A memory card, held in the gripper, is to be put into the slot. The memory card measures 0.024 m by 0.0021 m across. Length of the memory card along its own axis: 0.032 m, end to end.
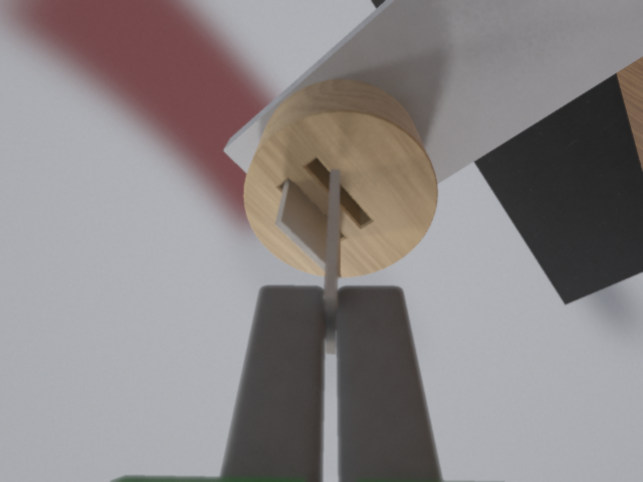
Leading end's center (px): [335, 207]
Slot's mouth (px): [340, 194]
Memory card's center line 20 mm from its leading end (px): [332, 276]
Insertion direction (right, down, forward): [0.03, -0.59, 0.80]
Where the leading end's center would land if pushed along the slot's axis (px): [335, 172]
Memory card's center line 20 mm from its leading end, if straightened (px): [334, 259]
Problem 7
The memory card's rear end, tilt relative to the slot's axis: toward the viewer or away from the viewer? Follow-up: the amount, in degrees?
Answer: 15° away
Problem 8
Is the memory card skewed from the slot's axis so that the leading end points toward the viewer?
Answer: Yes
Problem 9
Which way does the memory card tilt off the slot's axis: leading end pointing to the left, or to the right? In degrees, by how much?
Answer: 2° right
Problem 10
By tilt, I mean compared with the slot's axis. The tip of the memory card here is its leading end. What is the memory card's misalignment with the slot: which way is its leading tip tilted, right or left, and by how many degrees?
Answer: Right, 2 degrees
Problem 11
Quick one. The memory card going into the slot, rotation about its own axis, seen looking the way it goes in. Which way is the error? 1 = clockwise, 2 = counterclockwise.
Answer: 1
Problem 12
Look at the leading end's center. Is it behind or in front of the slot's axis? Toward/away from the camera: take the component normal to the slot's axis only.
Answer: In front
